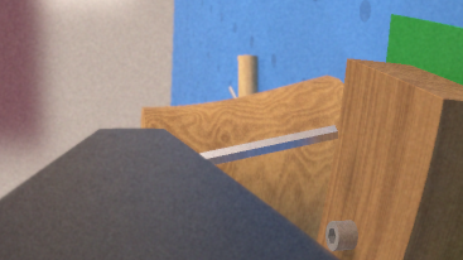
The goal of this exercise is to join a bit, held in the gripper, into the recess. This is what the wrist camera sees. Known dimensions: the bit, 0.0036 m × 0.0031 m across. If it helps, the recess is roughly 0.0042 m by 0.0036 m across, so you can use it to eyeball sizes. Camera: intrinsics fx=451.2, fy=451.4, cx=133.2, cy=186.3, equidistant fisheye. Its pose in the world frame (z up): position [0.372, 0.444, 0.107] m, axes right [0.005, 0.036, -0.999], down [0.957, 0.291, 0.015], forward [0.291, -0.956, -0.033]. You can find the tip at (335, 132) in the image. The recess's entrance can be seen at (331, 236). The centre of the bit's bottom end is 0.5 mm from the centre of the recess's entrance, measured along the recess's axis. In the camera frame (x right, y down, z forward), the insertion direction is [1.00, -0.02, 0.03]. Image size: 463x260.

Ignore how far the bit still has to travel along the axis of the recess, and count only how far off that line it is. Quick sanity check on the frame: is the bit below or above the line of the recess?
Above
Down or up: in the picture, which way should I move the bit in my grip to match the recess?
down
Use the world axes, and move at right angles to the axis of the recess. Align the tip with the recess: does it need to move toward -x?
No
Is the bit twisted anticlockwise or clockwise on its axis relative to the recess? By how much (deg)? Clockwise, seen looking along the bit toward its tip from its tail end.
Unclear from this view: probably between 30° clockwise and 8° anticlockwise. A closer look or another angle would help.
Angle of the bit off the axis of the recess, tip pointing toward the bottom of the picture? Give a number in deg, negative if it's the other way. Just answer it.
-11
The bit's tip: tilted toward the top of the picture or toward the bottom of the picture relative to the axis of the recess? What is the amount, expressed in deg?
11° up
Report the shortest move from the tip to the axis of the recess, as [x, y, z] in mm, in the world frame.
[24.2, 3.4, 0.0]
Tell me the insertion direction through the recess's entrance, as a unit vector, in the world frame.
[0.00, 0.00, -1.00]
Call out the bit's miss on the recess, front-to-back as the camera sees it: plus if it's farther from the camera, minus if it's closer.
-4 mm
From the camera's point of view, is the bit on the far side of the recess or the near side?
The near side
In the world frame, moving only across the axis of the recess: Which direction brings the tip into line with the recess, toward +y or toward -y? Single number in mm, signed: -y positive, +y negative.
-3
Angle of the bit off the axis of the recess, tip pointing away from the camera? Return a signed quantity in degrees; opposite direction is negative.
-6
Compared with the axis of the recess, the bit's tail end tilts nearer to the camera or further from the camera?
Further
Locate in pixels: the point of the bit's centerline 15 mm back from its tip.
(275, 144)
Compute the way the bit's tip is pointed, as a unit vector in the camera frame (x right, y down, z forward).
[0.98, -0.21, -0.07]
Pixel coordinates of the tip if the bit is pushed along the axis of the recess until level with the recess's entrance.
(337, 132)
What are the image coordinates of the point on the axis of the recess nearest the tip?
(330, 236)
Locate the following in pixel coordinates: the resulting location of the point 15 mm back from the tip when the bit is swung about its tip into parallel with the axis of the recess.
(275, 130)
